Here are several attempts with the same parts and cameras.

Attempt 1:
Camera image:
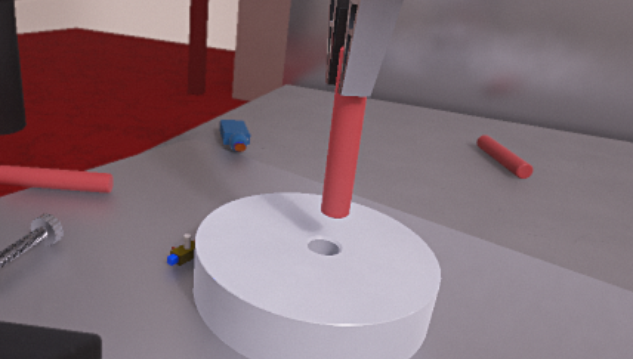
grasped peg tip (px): (334, 212)
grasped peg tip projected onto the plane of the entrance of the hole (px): (329, 242)
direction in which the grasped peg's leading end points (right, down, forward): [-0.04, 0.92, 0.39]

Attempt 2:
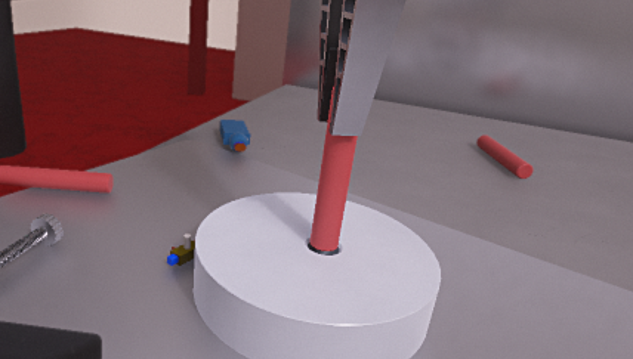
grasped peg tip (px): (323, 244)
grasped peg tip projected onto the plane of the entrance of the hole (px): (323, 245)
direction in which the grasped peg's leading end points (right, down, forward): [-0.07, 0.92, 0.39]

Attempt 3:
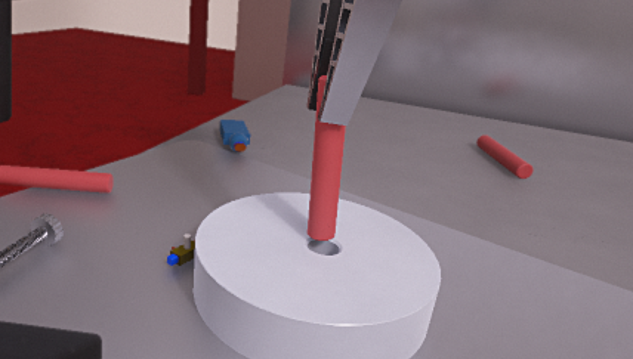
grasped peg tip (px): (320, 235)
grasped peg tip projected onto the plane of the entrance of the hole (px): (320, 239)
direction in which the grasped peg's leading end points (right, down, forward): [-0.02, 0.95, 0.33]

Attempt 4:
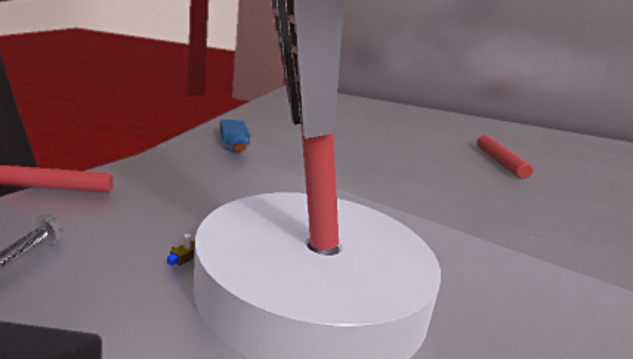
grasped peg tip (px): (324, 243)
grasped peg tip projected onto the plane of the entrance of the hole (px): (324, 247)
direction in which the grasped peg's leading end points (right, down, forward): [0.13, 0.90, 0.41]

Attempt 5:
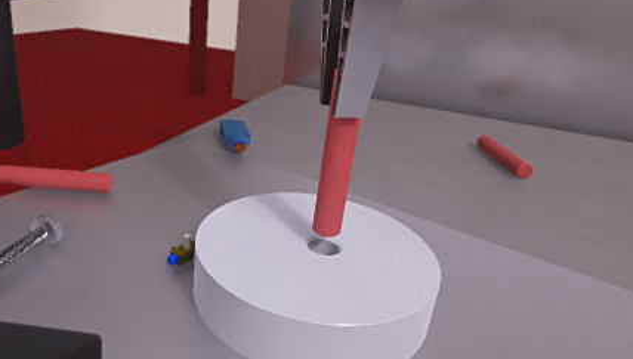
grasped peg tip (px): (326, 230)
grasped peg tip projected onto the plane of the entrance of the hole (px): (323, 245)
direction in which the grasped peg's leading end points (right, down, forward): [-0.06, 0.92, 0.39]

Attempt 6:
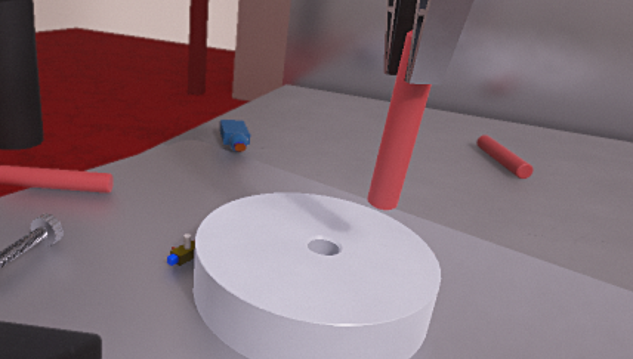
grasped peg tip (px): (381, 203)
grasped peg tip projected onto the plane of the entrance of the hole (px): (371, 250)
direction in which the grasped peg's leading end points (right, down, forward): [-0.06, 0.86, 0.50]

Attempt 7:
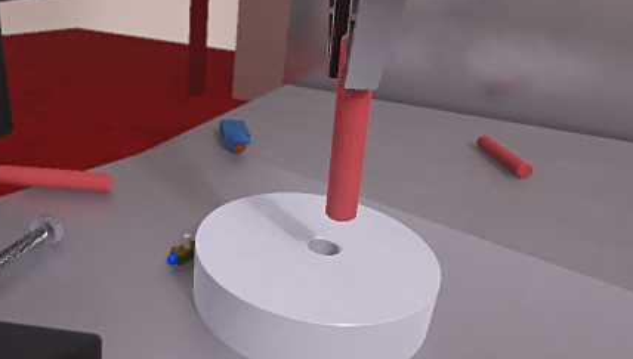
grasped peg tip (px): (340, 215)
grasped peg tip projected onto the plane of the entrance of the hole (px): (333, 259)
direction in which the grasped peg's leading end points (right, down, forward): [0.00, 0.91, 0.42]

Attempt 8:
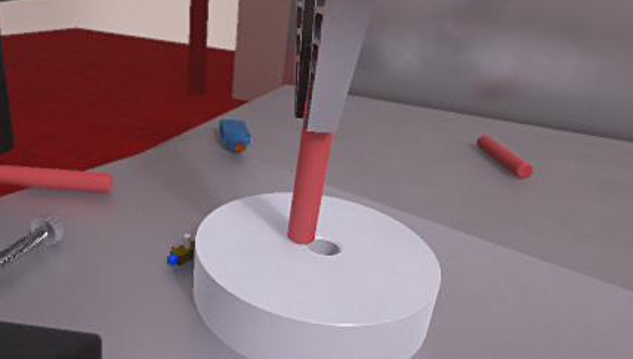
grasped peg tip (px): (300, 237)
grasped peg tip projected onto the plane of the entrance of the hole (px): (300, 240)
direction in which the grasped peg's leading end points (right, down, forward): [-0.07, 0.89, 0.44]
